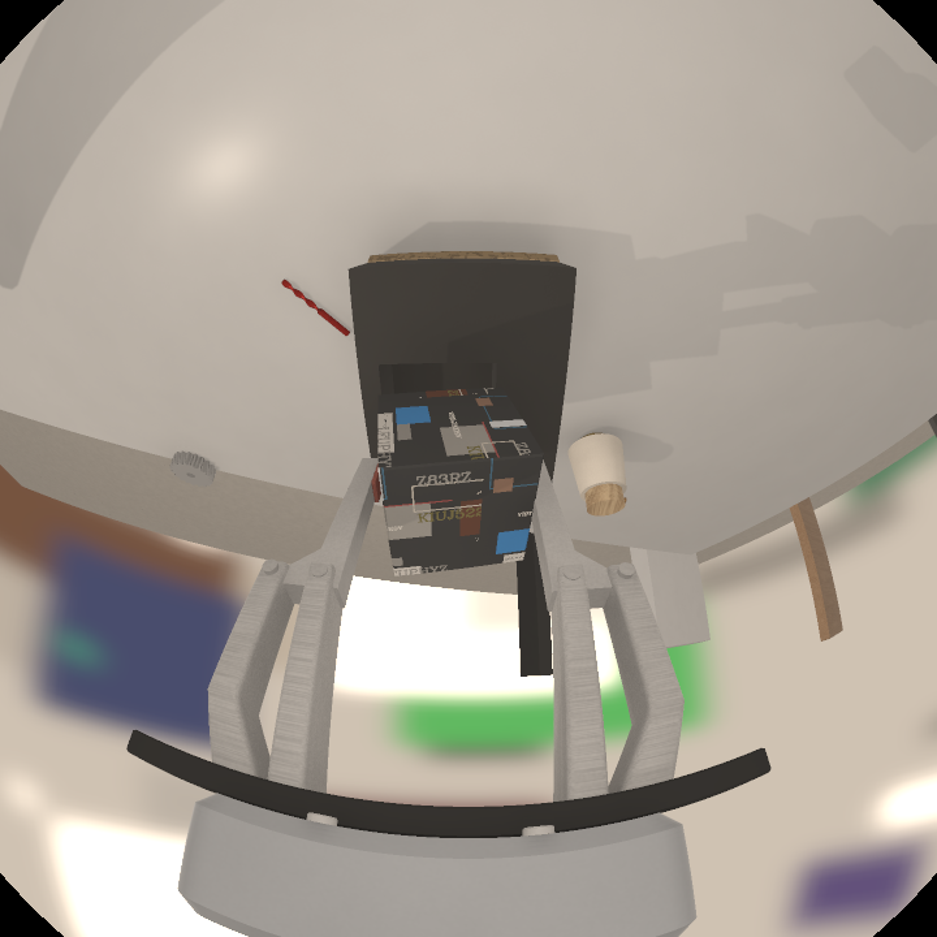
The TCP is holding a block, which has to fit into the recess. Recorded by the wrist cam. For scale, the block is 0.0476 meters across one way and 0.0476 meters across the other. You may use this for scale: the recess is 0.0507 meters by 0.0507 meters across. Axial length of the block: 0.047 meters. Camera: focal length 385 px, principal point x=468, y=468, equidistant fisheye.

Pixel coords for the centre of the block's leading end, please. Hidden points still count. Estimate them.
x=441, y=442
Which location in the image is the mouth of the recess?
x=438, y=416
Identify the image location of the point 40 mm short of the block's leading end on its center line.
x=458, y=507
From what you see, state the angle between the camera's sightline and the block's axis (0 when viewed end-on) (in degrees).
33.6 deg
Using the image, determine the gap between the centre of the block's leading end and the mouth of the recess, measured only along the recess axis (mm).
20 mm
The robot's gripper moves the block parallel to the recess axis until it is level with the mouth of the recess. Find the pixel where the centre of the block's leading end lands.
x=444, y=420
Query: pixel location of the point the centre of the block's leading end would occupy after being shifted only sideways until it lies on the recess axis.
x=435, y=437
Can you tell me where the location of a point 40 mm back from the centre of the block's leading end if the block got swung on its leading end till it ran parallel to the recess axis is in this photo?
x=434, y=505
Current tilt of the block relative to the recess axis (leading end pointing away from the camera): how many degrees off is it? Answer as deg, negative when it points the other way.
-0.9
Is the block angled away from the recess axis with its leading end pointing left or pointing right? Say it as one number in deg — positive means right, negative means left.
-11.4
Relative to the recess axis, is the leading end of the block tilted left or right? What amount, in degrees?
left, 11.4 deg
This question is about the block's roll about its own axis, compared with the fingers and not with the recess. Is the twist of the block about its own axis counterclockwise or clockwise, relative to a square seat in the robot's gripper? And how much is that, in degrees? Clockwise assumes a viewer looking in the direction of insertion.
clockwise, 1.9 deg
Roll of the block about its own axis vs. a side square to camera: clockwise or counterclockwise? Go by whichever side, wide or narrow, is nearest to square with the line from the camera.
clockwise
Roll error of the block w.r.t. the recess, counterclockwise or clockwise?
clockwise
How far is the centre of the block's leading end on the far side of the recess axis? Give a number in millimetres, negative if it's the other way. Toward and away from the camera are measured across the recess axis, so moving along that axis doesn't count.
2
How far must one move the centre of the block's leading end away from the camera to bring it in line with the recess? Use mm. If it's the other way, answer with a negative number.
-2
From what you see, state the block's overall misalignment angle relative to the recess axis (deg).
11.5 deg
